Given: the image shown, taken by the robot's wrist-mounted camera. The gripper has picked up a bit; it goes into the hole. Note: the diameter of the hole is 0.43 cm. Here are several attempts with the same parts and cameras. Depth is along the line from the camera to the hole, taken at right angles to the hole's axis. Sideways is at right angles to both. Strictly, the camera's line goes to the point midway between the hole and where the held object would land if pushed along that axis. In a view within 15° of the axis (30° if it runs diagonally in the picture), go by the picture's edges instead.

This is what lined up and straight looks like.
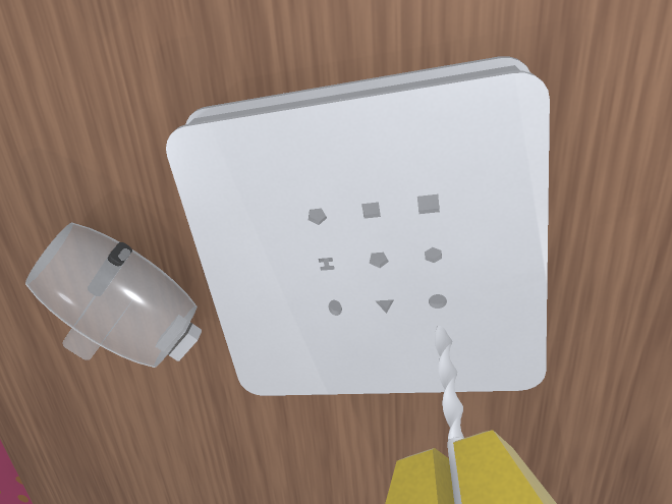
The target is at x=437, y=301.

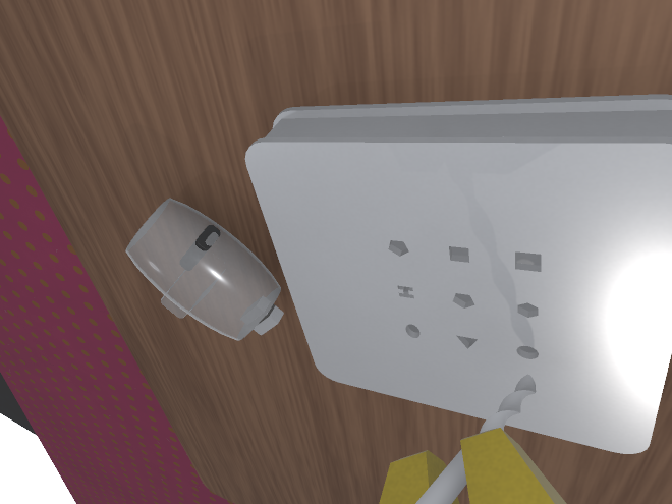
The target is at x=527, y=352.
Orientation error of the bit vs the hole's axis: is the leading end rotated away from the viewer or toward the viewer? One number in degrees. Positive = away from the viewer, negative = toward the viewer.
+25
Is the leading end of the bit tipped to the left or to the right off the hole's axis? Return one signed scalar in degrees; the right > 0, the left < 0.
+13
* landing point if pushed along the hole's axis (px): x=533, y=363

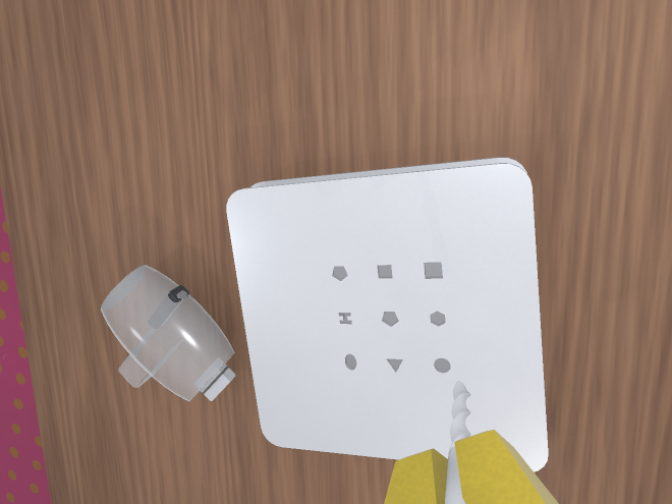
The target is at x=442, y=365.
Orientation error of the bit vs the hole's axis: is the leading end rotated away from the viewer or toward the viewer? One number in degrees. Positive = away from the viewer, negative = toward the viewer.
+7
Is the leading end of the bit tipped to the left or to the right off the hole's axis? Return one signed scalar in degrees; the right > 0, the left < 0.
-1
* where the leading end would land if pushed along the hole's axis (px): x=465, y=349

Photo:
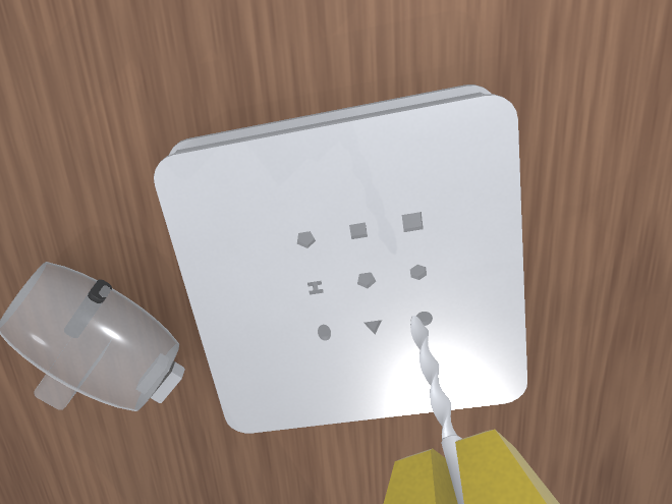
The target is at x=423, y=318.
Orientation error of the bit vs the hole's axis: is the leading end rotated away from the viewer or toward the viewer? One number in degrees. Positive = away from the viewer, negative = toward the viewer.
-11
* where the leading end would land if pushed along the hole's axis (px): x=407, y=293

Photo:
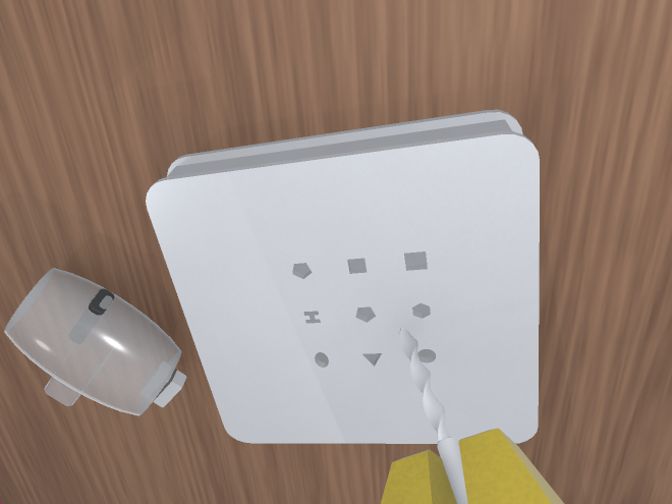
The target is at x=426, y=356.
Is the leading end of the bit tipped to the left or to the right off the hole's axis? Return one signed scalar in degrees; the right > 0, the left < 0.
-12
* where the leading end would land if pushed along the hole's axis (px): x=405, y=327

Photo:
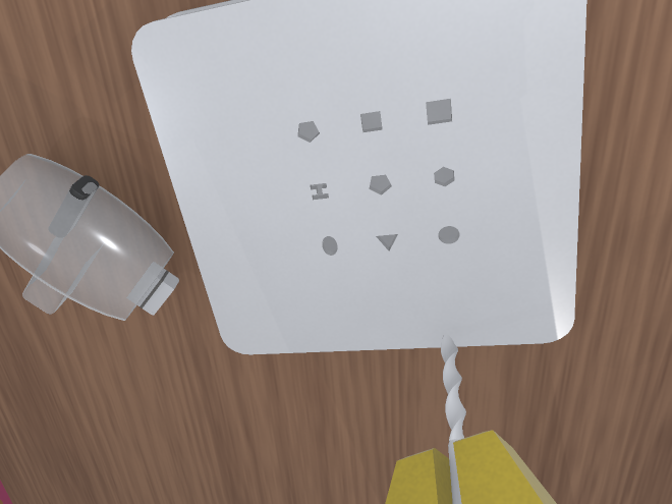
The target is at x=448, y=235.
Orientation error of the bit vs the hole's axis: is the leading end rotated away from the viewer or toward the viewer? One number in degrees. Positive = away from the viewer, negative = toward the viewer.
+4
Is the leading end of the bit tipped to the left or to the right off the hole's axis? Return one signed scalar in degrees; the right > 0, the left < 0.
+2
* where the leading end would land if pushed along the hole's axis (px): x=447, y=332

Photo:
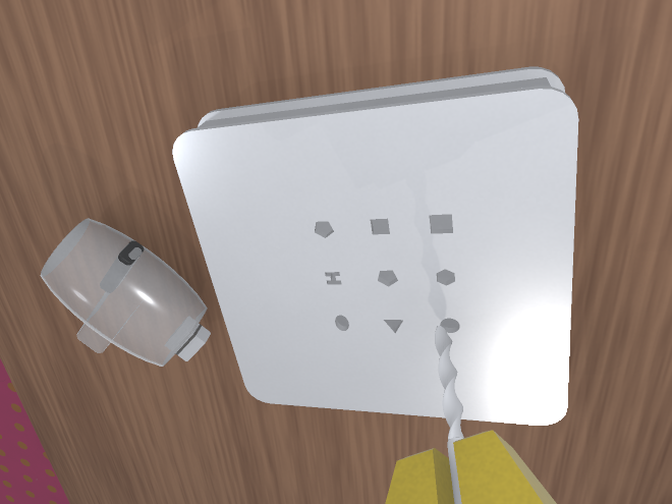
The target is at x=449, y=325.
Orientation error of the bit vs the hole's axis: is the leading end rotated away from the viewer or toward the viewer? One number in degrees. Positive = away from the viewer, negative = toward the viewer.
+1
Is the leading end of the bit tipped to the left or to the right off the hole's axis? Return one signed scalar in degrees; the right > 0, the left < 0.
-7
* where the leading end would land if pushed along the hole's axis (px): x=442, y=323

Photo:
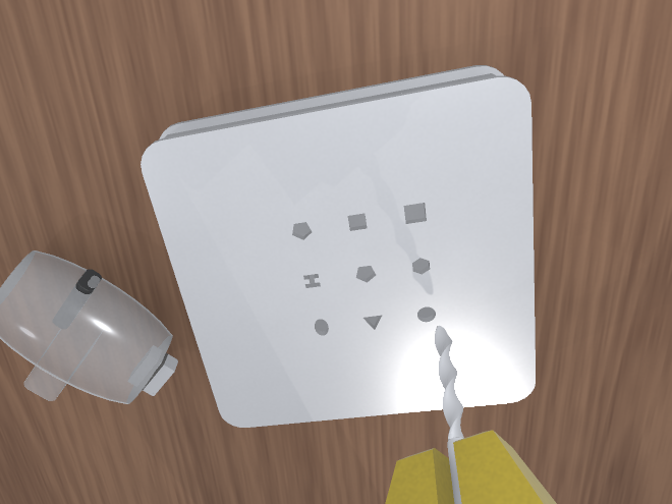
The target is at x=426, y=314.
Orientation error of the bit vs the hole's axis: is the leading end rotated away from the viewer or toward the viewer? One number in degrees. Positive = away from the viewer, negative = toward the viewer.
-2
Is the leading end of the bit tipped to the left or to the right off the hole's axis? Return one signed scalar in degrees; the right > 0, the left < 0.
+7
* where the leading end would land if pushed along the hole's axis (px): x=436, y=313
